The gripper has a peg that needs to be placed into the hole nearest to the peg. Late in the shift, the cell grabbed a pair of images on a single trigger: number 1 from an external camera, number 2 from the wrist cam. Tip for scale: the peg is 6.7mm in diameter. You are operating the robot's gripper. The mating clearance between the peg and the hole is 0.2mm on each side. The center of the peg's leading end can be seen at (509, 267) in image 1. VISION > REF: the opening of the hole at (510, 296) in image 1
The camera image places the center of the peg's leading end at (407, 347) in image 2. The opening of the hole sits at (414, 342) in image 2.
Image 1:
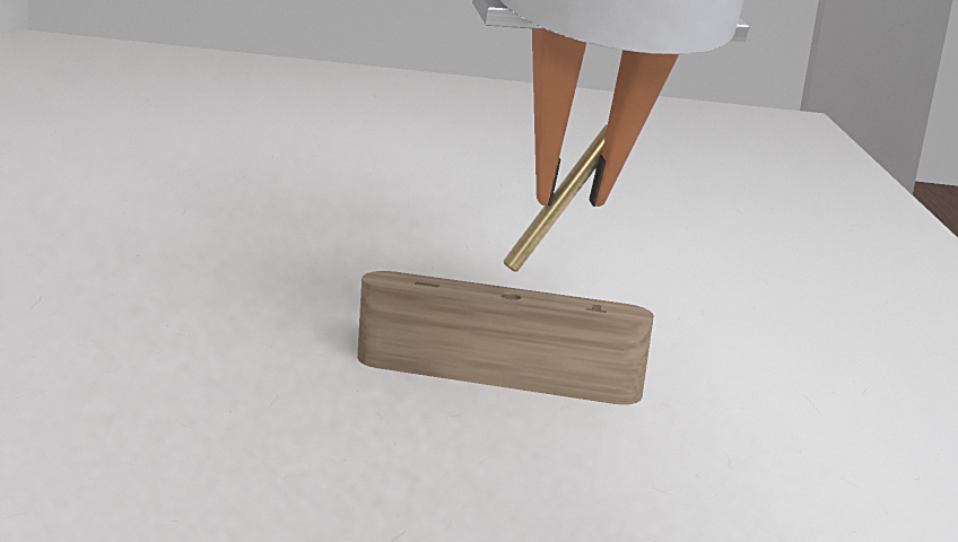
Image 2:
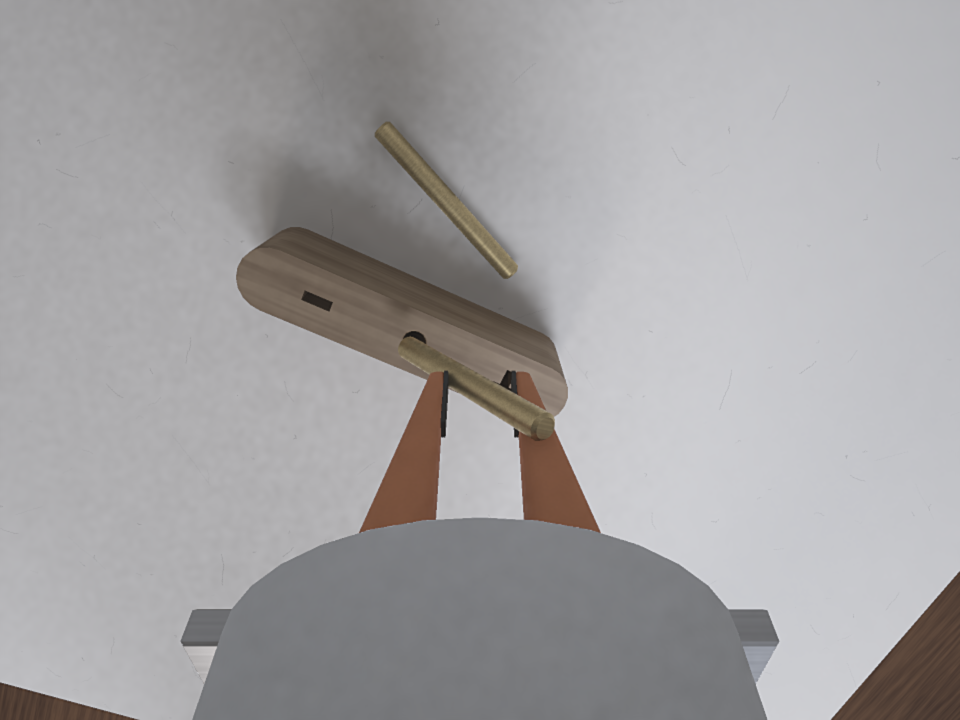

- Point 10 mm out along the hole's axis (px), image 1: (513, 269)
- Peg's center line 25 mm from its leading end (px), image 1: (551, 212)
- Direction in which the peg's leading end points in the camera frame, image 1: [-0.60, 0.80, 0.07]
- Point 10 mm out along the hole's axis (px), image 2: (410, 354)
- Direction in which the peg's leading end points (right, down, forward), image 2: [-0.56, -0.28, 0.78]
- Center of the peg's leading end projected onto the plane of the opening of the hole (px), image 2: (410, 335)
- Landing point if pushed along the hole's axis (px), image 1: (506, 294)
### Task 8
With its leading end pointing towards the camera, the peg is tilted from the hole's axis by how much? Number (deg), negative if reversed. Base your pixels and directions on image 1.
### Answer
+13.6
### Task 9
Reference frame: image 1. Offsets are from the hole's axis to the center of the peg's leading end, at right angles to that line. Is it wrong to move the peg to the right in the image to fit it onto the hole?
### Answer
No
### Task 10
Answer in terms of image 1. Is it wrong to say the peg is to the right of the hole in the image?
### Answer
Yes
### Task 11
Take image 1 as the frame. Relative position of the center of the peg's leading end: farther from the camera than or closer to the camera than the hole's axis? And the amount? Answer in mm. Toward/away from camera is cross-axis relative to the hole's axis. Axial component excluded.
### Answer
2.0 mm farther
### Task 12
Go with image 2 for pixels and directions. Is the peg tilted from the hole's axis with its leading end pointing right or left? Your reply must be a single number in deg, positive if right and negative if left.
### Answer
-31.5
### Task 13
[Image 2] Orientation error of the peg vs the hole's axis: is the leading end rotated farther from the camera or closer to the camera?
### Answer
Farther
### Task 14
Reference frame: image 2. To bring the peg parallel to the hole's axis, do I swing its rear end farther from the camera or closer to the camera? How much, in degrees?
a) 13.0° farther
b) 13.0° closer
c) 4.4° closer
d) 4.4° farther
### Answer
a
